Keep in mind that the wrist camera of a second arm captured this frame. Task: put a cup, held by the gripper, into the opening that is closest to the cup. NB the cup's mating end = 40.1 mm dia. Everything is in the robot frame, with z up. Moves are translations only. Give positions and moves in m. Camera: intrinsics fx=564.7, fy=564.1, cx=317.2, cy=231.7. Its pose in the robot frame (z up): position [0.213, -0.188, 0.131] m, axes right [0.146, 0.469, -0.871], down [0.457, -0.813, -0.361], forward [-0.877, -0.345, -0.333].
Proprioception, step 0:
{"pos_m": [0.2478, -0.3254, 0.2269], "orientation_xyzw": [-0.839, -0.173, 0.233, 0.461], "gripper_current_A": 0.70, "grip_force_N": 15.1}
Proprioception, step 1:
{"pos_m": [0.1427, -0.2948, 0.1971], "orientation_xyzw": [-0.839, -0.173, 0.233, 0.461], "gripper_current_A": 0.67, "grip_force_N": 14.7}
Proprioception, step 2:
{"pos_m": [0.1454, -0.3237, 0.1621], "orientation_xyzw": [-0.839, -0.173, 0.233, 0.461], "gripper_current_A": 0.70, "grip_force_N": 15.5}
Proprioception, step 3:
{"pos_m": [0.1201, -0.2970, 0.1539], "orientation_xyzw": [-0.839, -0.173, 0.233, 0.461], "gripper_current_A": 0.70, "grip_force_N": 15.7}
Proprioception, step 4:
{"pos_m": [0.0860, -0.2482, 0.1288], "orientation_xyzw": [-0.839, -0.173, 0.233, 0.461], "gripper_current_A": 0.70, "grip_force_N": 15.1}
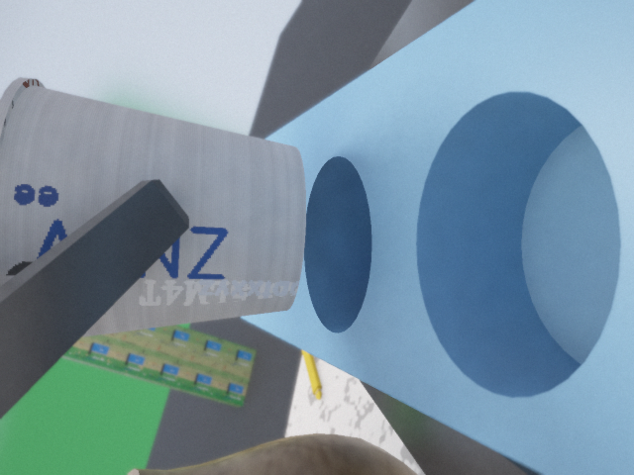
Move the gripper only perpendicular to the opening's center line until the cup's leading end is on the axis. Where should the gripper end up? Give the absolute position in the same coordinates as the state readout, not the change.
[0.0901, -0.2499, 0.1275]
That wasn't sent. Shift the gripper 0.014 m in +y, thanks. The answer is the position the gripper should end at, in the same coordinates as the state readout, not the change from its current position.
[0.0860, -0.2342, 0.1288]
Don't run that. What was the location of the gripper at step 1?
[0.1427, -0.2948, 0.1971]
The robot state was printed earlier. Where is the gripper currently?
[0.0860, -0.2482, 0.1288]
